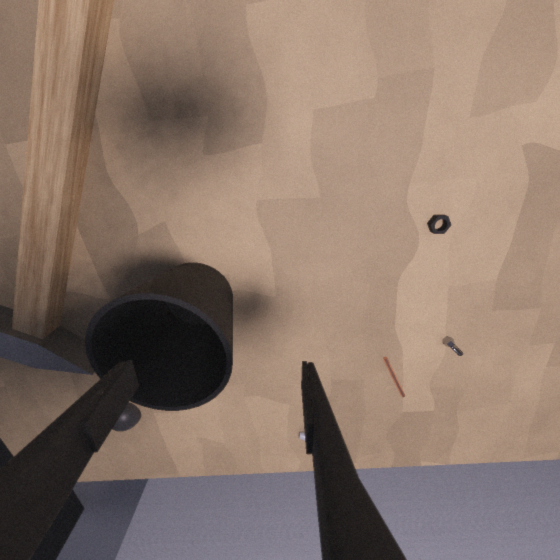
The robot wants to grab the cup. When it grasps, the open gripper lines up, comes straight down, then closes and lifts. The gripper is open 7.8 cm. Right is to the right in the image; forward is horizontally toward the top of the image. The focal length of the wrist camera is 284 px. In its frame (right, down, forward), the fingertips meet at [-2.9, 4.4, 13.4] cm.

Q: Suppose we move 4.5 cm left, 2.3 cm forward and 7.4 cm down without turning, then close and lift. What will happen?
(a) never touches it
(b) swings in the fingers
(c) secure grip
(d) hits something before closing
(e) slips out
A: e

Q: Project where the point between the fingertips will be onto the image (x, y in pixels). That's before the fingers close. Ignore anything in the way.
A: [171, 267]

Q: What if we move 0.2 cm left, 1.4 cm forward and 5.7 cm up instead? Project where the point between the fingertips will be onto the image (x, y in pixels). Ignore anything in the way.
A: [162, 483]

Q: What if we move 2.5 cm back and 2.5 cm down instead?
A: [231, 376]

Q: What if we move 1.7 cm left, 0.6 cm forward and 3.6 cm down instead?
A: [201, 320]

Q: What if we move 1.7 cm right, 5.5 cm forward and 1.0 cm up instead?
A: [245, 273]

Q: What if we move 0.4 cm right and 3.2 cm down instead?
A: [236, 334]

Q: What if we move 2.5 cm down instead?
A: [227, 340]

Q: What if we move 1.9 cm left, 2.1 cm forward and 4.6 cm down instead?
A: [198, 290]

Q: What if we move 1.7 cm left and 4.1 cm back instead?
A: [193, 432]
